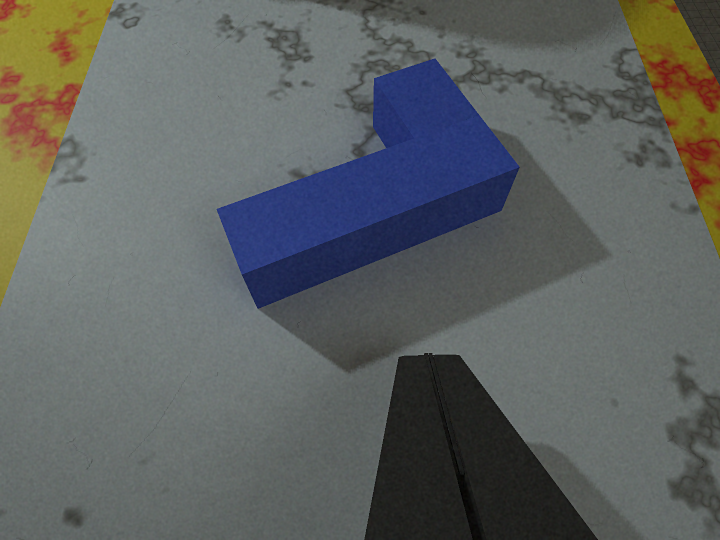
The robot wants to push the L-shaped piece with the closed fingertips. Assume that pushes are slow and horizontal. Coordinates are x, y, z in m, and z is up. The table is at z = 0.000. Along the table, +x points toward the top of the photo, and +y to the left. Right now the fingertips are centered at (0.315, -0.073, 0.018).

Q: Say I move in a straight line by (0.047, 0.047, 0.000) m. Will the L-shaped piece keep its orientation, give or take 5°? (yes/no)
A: no
